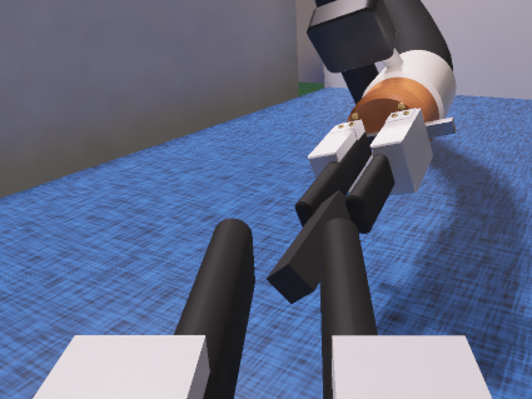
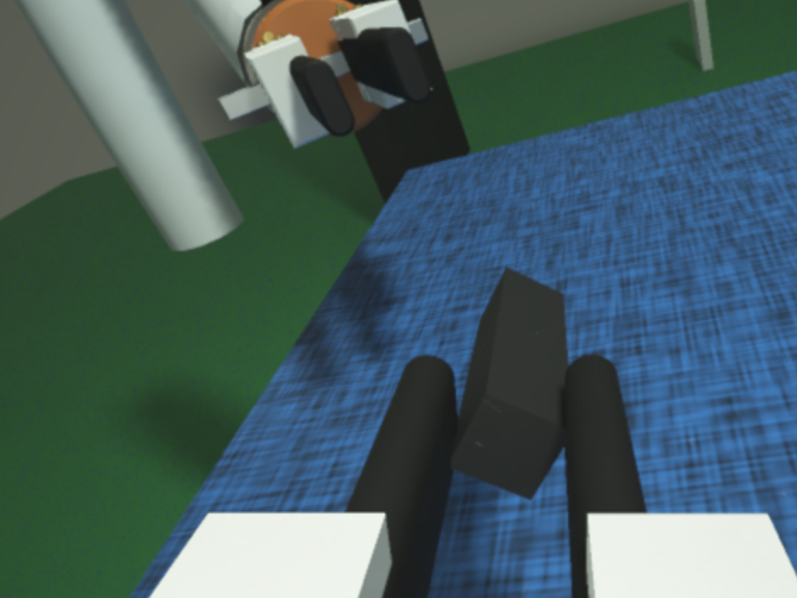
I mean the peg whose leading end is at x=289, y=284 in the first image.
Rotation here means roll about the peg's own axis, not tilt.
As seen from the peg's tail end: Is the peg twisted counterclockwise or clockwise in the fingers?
Clockwise
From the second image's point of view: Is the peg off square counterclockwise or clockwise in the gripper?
Clockwise
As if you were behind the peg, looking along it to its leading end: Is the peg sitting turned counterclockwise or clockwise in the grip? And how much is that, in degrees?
Clockwise, 27 degrees
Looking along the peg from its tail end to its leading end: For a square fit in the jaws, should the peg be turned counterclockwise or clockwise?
Counterclockwise
